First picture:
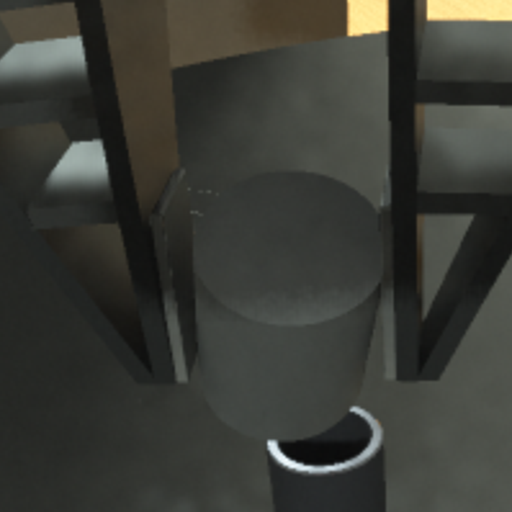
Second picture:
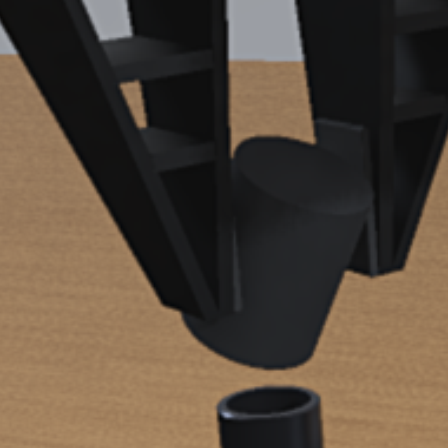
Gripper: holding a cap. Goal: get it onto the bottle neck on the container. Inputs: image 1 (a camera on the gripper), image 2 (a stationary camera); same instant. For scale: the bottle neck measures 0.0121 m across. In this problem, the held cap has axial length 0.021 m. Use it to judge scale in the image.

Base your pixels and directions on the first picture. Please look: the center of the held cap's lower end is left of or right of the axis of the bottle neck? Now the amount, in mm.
Left, 4 mm
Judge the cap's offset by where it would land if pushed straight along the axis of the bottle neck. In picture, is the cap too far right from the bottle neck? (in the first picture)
No
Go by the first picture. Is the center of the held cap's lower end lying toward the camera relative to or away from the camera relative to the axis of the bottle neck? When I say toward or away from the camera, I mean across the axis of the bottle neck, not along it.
Toward
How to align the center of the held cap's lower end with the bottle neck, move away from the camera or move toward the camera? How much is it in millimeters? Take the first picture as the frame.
Away, 1 mm
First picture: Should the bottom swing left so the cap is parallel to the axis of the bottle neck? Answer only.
No
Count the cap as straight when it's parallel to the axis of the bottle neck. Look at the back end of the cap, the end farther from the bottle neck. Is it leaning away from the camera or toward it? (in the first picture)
Toward it
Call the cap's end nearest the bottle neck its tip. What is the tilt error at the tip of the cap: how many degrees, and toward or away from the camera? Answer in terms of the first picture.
26° away from the camera
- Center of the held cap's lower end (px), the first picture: (281, 370)
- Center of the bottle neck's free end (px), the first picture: (324, 436)
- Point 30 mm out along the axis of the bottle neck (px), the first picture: (305, 169)
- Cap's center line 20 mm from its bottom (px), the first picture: (291, 248)
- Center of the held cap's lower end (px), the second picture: (247, 330)
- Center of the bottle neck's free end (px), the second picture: (268, 401)
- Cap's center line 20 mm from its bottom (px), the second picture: (302, 178)
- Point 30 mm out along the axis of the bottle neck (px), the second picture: (246, 144)
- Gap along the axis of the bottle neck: 10 mm
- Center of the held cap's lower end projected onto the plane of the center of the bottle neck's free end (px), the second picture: (254, 411)
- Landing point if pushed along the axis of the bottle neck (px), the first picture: (289, 448)
